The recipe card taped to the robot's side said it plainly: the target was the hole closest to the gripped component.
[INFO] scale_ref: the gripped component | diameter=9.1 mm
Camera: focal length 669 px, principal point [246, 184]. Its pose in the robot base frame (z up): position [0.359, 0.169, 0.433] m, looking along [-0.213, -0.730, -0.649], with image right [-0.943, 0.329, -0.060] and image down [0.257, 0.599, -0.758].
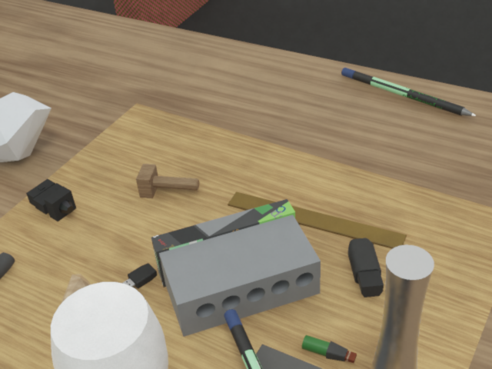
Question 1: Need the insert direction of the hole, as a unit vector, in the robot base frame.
[0.00, -1.00, 0.00]
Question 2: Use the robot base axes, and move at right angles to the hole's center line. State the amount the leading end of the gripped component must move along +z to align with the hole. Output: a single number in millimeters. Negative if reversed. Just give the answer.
1
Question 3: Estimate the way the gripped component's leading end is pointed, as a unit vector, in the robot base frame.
[0.02, -1.00, 0.00]
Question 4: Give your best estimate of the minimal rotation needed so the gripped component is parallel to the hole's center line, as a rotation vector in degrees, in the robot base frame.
[0, 0, -1]
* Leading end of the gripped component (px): [229, 312]
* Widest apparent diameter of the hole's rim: 20 px
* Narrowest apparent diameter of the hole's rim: 12 px
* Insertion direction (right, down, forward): [-0.33, -0.60, 0.73]
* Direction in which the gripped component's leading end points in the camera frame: [-0.34, -0.60, 0.73]
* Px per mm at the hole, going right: 1.4
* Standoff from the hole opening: 8 mm
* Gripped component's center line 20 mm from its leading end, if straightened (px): [239, 335]
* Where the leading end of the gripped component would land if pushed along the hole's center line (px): [226, 304]
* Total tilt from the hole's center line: 1°
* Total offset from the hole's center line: 4 mm
